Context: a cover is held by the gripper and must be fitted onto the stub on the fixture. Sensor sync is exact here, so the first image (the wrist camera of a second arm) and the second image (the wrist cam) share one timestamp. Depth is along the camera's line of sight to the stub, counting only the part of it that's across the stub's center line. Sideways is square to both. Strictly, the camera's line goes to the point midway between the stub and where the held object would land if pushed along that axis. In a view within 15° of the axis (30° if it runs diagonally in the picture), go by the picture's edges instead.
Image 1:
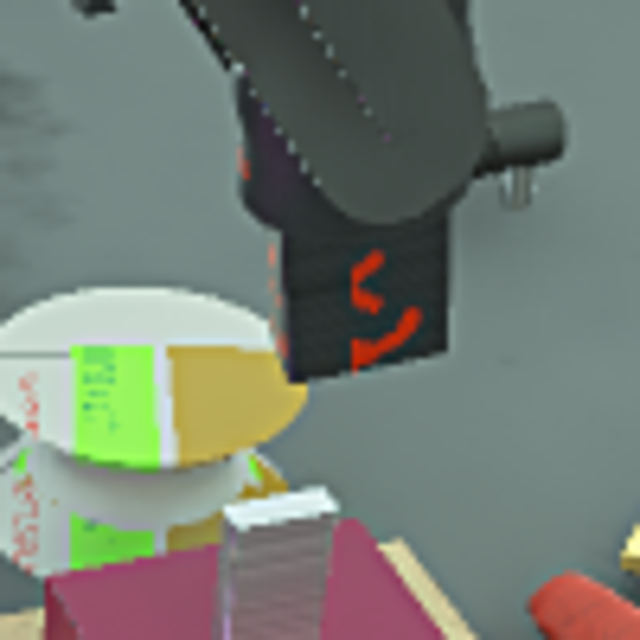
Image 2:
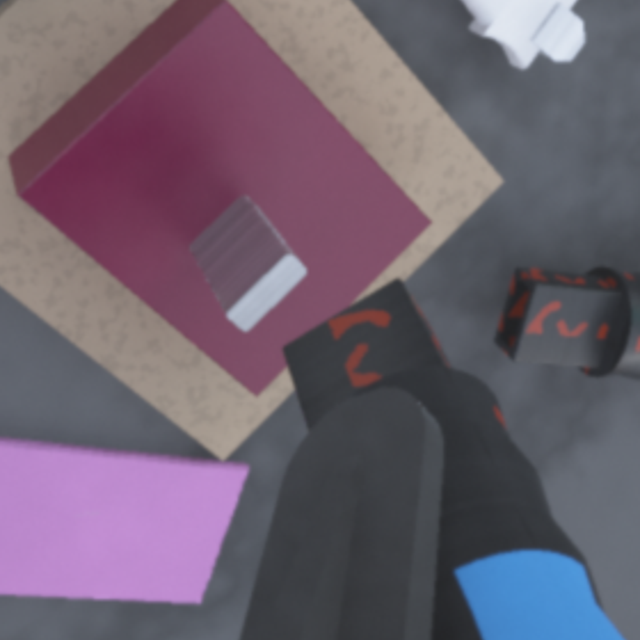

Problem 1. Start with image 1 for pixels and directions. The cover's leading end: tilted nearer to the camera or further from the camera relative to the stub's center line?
Further
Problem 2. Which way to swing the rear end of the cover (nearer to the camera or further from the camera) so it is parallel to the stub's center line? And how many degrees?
Further, 8.4 degrees
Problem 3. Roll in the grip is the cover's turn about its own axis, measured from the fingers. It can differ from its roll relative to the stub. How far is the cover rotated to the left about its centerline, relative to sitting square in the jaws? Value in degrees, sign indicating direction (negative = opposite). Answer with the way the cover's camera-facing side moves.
+7.5
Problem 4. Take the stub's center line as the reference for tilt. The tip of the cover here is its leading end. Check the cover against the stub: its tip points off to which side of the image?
Right
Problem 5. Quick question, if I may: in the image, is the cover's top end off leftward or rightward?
It is off 7.1° leftward.
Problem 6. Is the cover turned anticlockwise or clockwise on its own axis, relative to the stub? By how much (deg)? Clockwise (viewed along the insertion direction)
Clockwise, 9.6 degrees
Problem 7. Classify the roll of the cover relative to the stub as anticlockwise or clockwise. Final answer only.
Clockwise
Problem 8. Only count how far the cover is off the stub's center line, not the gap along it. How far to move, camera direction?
1.4 mm toward the camera.
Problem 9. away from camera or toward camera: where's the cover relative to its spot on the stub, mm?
away from camera, 1.4 mm
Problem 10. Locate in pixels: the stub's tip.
[280, 508]
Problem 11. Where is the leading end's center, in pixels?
[358, 344]
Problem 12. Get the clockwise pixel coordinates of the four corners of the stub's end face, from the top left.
[220, 506], [323, 487], [339, 510], [236, 529]
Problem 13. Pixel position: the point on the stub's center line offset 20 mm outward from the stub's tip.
[298, 350]
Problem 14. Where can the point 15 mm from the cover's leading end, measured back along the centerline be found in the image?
[356, 224]
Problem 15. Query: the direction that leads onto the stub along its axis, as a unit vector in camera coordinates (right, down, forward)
[-0.04, 0.72, 0.70]
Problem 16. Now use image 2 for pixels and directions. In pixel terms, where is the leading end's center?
[355, 334]
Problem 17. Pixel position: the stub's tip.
[267, 292]
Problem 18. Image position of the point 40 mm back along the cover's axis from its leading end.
[462, 587]
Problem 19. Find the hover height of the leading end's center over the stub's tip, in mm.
20.6 mm
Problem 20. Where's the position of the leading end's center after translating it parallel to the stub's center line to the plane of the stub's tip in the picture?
[305, 269]
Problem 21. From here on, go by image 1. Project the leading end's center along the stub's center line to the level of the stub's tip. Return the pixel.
[336, 507]
